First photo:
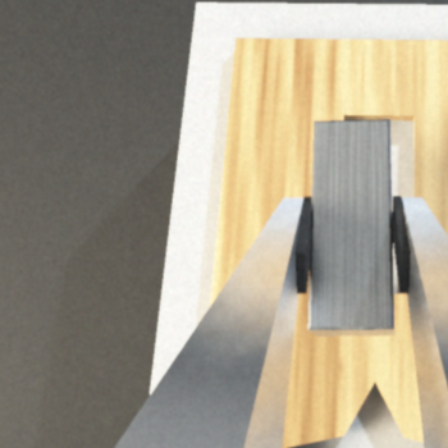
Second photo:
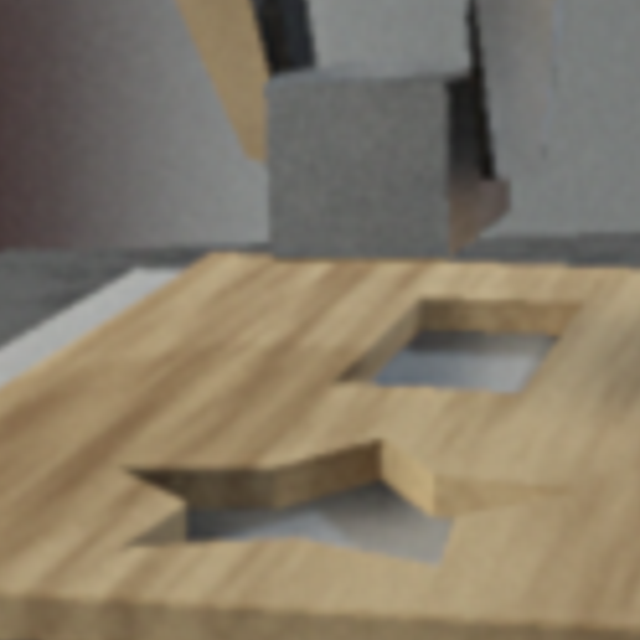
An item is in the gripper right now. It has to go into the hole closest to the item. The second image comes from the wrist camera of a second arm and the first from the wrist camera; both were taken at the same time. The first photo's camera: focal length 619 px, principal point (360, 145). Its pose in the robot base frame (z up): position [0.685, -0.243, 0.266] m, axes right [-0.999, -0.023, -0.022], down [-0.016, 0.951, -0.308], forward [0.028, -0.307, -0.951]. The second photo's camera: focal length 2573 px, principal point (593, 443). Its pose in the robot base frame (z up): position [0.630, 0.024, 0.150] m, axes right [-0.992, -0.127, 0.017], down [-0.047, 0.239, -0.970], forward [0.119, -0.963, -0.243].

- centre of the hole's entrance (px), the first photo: (377, 200)
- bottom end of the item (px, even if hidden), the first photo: (356, 236)
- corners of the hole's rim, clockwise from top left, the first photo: (343, 114), (414, 115), (415, 293), (337, 292)
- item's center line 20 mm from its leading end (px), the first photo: (351, 217)
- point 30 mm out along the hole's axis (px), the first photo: (378, 173)
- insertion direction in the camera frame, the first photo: [0.02, 0.31, 0.95]
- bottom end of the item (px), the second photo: (400, 237)
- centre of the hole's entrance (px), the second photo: (467, 340)
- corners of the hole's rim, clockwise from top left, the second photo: (330, 383), (421, 296), (584, 302), (521, 392)
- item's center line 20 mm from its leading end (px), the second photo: (396, 67)
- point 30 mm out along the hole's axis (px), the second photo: (468, 98)
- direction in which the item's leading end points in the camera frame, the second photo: [0.01, 0.98, 0.19]
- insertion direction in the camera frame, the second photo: [-0.02, 0.97, 0.24]
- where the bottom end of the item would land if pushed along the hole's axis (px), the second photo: (401, 360)
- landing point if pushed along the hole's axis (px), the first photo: (358, 245)

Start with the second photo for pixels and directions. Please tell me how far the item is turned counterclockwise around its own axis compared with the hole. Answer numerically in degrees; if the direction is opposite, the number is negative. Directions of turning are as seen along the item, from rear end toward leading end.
1.6

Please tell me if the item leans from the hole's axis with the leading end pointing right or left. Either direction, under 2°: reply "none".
none

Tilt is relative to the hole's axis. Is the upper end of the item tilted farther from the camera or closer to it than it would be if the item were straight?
farther

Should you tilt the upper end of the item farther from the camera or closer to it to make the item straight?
closer

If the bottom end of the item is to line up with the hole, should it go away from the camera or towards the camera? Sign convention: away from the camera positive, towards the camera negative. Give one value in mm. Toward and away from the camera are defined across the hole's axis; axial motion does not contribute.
12.3

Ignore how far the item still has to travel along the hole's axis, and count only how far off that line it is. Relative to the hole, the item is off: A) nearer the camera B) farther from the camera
A

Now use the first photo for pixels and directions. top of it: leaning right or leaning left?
left
